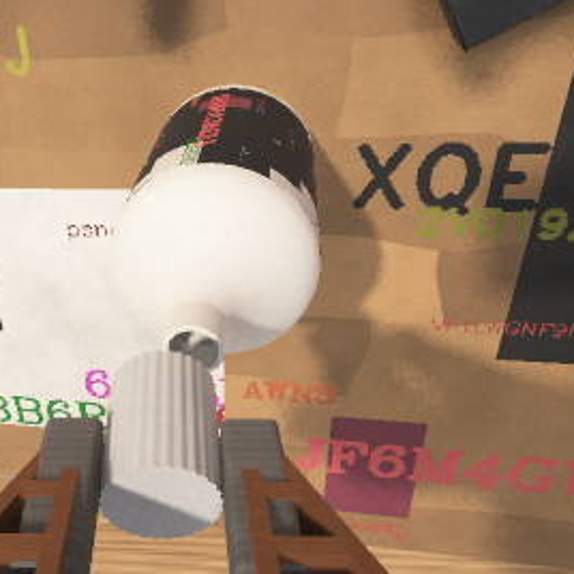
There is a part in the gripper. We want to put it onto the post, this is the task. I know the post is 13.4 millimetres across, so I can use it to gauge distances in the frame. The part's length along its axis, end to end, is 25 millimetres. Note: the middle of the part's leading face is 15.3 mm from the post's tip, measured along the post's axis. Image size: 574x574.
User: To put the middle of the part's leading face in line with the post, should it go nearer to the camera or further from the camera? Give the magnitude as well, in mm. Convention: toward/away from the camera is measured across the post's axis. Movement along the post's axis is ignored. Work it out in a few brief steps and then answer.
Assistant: Leading end at [162, 388], post at [192, 351]
Gap along the axis ≈ 15.3 mm
Pushed straight on, it lands at [175, 338]
Its miss has a component of 8.4 px nearer to the camera
Scale that way ≈ 3.62 px/mm
Offset = 8.4 / 3.62 = 2.3 mm
Answer: Further, 2.3 mm
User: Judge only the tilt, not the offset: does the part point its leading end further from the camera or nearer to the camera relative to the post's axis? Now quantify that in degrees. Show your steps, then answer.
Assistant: Leading end at [162, 388]
20 mm back along its center line: [161, 477]
If it were straight, that would be at [141, 471]
The difference has a component of 2.3 px further from the camera
At about 3.92 px/mm, that's 2.3 / 3.92 = 0.6 mm
Its rear end leans asin(0.6 / 20) = 2° that way, so its leading end points nearer to the camera
Answer: Nearer, 2 deg
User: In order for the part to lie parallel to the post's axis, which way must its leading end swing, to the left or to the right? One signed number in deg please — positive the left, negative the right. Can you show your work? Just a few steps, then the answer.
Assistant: Leading end at [162, 388]
20 mm back along its center line: [161, 477]
If it were straight, that would be at [141, 471]
The difference has a component of 20.9 px to the right
At about 6.06 px/mm, that's 20.9 / 6.06 = 3.4 mm
Its rear end leans asin(3.4 / 20) = 10° that way, so its leading end points to the left
Answer: -10
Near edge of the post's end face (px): [198, 327]
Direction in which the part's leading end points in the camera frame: [0.02, -0.59, 0.81]
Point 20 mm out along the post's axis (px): [178, 419]
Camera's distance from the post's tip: 13.6 cm
